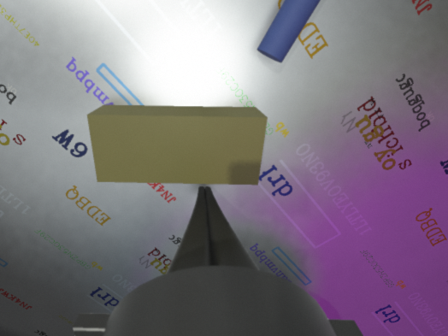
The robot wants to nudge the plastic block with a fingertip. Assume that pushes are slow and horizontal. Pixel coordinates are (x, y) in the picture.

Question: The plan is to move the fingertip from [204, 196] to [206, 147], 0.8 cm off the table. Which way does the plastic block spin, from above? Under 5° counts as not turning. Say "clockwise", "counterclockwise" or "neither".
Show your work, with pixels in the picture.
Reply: In the picture, it goes mostly up.
The center of mass is at [178, 143].
The push's line passes right of the center of mass.
Pushing up, right of the center of mass, turns it counterclockwise.
Answer: counterclockwise
